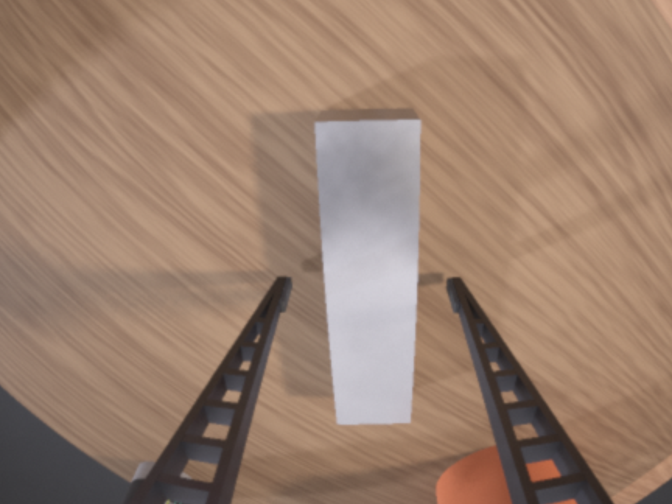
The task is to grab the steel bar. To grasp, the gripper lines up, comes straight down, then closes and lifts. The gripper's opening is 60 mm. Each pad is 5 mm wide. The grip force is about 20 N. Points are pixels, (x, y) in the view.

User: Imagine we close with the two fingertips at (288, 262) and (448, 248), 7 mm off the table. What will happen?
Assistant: It's held firmly, and lifts cleanly.
